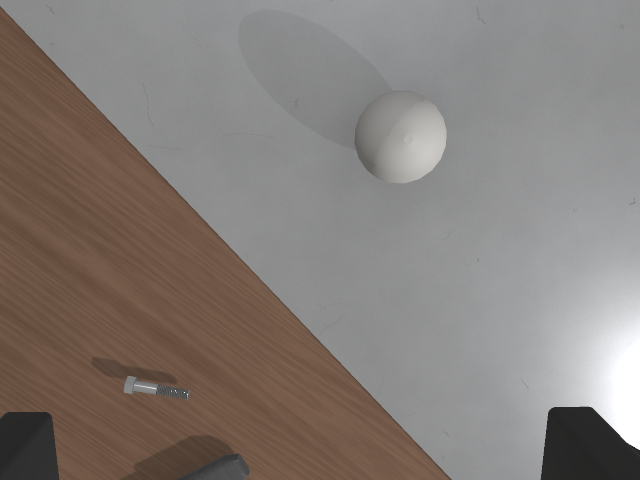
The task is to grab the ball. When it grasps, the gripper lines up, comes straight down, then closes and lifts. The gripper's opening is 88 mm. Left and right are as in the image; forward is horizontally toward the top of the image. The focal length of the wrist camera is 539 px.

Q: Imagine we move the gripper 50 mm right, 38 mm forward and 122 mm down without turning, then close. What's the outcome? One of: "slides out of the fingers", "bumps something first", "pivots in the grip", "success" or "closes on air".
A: slides out of the fingers

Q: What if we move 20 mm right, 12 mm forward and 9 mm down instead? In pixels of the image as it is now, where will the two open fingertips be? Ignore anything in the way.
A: (179, 369) and (631, 366)

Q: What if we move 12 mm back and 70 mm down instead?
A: (162, 352) and (443, 350)
